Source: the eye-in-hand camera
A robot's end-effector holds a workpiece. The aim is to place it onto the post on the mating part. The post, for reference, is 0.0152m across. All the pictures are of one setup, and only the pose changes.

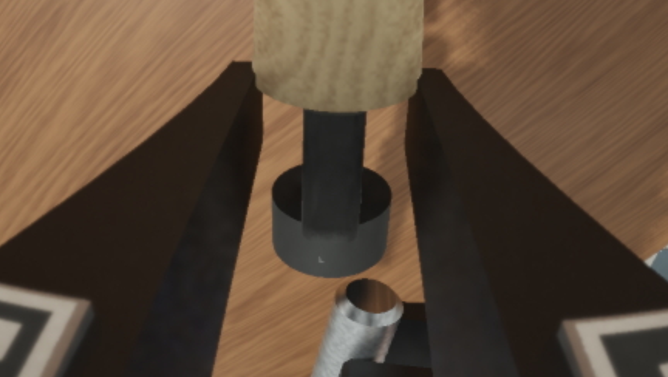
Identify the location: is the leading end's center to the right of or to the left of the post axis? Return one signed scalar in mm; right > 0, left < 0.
-12.0
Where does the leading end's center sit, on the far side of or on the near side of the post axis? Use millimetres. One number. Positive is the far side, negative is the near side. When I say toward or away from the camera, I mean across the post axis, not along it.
9.1
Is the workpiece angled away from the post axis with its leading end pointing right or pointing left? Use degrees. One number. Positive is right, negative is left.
9
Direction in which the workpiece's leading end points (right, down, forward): [-0.03, 0.94, 0.35]

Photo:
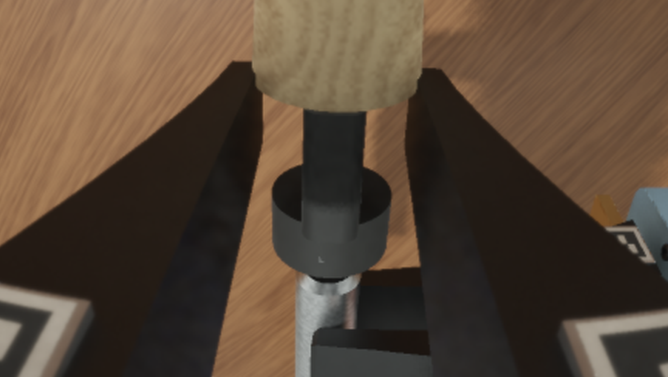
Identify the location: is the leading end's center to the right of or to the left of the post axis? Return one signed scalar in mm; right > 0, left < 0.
0.0
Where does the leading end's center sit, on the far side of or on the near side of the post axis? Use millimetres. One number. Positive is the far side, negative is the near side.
0.0
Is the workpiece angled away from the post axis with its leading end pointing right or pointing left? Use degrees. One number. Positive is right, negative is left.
0
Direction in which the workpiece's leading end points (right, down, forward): [-0.03, 0.94, 0.35]

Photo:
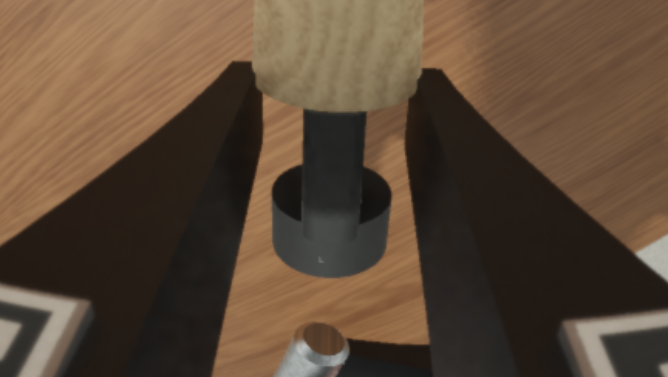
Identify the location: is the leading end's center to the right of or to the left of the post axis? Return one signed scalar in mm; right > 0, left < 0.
-9.1
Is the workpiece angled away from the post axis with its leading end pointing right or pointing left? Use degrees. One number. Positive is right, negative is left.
16
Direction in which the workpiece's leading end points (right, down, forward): [-0.03, 0.94, 0.35]

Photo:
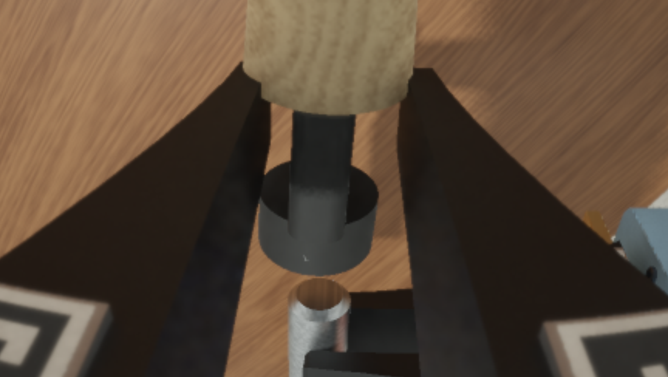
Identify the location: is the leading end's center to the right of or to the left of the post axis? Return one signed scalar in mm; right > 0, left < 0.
-1.3
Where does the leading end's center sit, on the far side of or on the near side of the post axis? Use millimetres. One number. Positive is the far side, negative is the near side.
1.0
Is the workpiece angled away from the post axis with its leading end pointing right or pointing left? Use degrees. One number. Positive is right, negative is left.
-2
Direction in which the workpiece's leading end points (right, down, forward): [-0.06, 0.93, 0.37]

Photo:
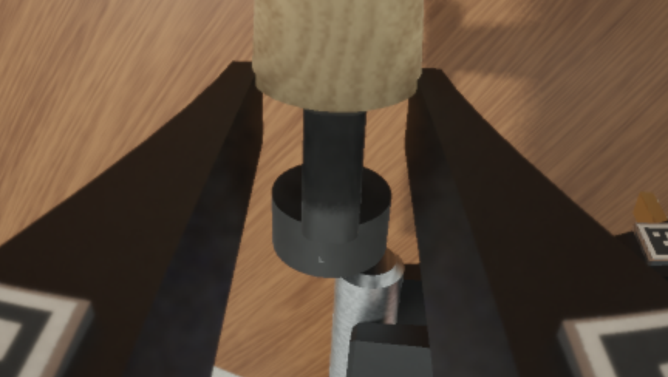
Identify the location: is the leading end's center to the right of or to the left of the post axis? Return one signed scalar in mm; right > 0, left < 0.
-9.3
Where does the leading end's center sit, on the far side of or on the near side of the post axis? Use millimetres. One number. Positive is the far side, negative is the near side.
3.3
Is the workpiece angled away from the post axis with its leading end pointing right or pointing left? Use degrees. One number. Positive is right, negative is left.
0
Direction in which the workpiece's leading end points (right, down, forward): [-0.03, 0.94, 0.35]

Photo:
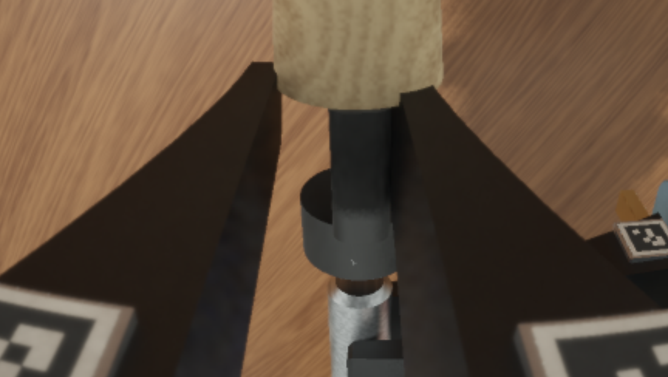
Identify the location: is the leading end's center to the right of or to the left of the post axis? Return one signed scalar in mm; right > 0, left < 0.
0.3
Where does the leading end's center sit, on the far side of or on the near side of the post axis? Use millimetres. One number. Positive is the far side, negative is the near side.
0.3
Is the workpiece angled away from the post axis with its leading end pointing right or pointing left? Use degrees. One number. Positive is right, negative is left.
0
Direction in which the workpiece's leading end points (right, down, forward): [0.04, 0.95, 0.32]

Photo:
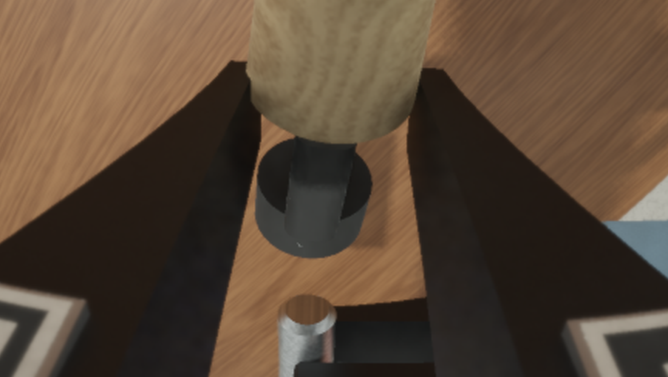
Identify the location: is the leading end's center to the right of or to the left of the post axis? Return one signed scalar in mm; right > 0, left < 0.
0.0
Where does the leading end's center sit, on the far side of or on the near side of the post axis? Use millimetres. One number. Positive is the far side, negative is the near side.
4.6
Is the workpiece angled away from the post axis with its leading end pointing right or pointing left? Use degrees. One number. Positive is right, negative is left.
-5
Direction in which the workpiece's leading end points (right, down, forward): [-0.12, 0.80, 0.58]

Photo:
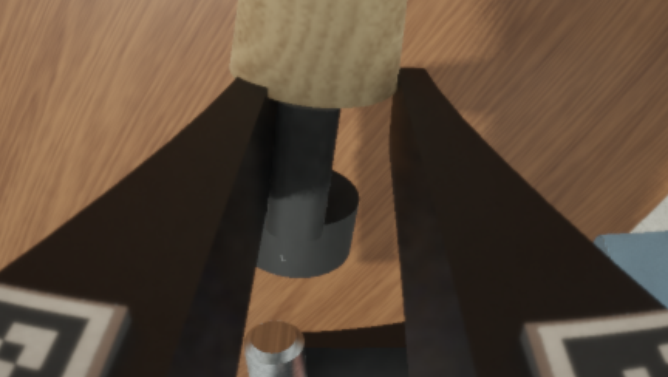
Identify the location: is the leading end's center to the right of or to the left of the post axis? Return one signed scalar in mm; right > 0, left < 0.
7.0
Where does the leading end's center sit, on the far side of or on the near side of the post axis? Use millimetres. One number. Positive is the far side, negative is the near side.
1.9
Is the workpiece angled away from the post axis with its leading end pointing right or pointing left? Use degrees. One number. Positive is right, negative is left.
-9
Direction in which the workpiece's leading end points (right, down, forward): [-0.12, 0.94, 0.32]
